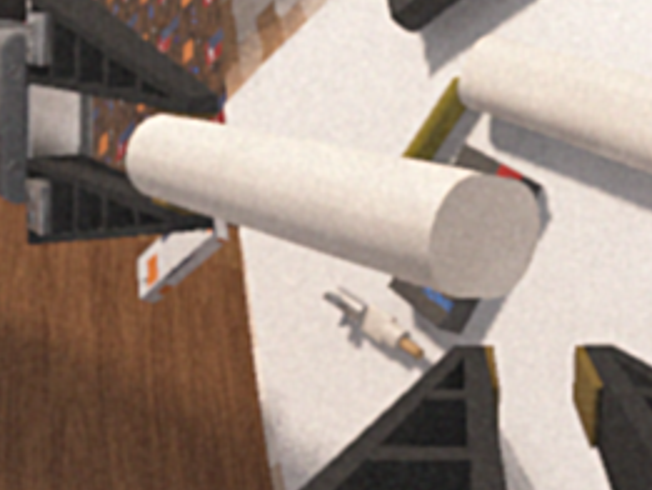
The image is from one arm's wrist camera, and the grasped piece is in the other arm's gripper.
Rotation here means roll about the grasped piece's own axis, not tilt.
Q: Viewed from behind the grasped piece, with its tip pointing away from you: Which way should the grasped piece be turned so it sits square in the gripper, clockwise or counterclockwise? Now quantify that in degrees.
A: 11 degrees clockwise
